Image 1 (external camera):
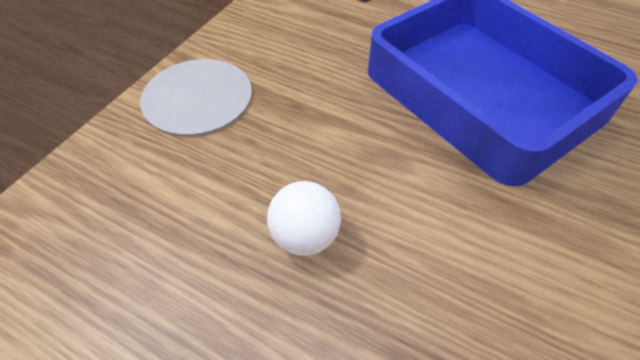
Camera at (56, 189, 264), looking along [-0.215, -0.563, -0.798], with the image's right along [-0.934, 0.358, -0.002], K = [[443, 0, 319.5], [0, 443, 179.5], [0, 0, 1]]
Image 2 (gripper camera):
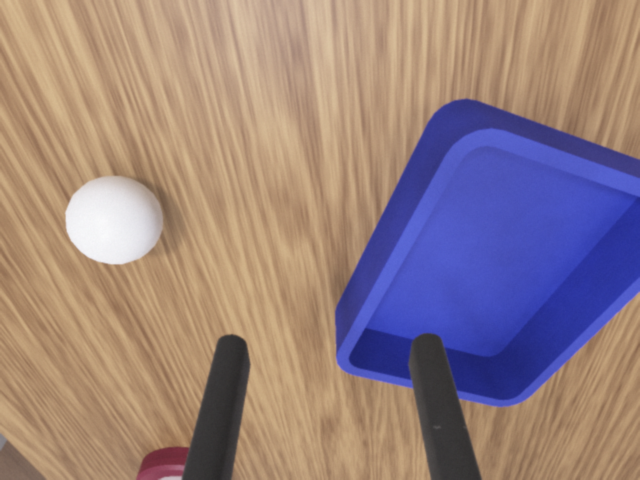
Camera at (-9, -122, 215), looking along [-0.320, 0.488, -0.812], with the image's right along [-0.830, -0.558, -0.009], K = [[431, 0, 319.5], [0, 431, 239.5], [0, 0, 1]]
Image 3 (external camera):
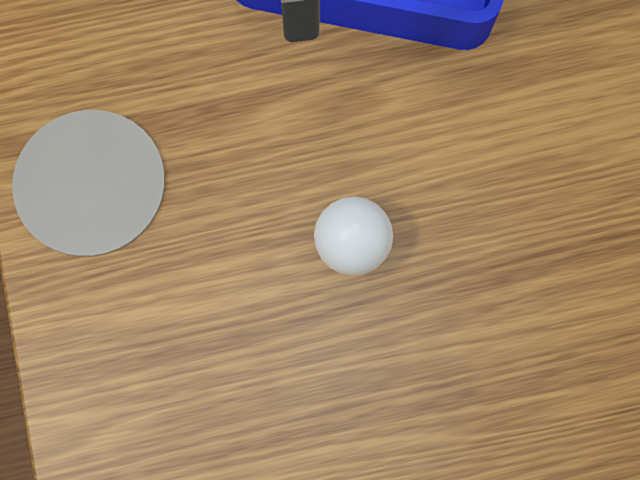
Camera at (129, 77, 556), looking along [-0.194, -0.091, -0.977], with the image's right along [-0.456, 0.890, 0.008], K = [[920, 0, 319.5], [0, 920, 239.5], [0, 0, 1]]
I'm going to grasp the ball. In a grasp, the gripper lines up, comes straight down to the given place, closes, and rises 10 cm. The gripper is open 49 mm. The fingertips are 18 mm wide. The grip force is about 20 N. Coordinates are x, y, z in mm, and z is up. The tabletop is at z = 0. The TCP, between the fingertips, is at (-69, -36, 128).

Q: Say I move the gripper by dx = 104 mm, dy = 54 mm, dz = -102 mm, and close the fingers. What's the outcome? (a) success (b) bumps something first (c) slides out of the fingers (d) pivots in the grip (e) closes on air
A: e

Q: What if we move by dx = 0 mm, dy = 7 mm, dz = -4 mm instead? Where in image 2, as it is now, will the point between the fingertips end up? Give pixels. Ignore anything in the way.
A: (316, 352)

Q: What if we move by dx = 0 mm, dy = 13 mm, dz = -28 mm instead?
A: (308, 311)

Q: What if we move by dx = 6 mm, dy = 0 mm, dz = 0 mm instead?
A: (314, 343)

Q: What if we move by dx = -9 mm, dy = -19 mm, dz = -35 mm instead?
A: (378, 253)
